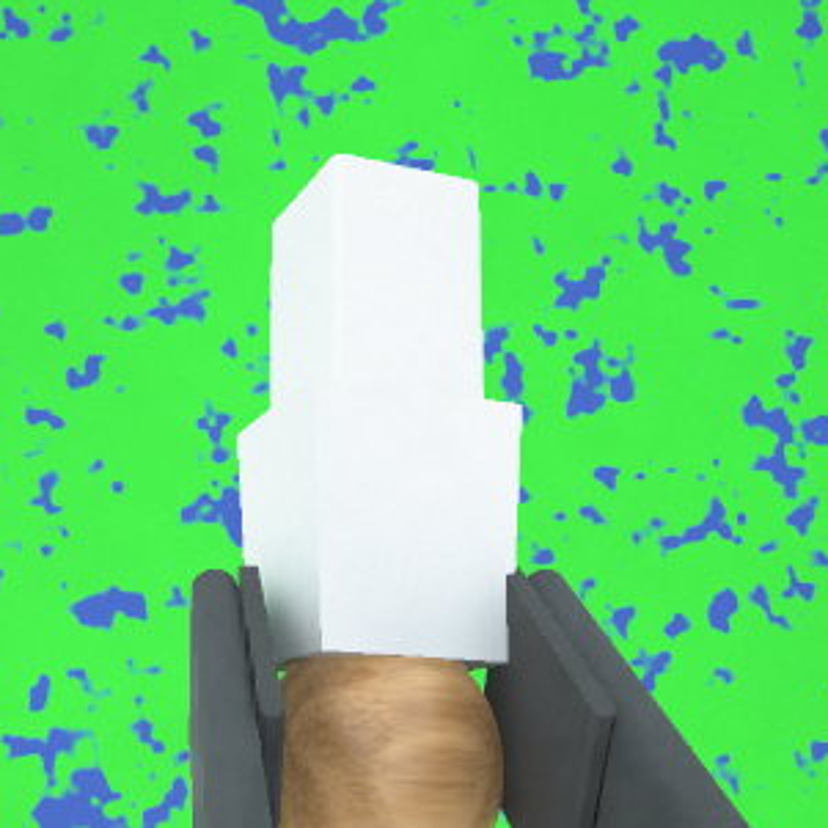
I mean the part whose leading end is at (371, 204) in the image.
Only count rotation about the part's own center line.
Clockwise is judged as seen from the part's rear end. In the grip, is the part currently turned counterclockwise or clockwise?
clockwise

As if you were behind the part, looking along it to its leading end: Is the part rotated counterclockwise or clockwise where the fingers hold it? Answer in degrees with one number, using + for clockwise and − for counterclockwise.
18
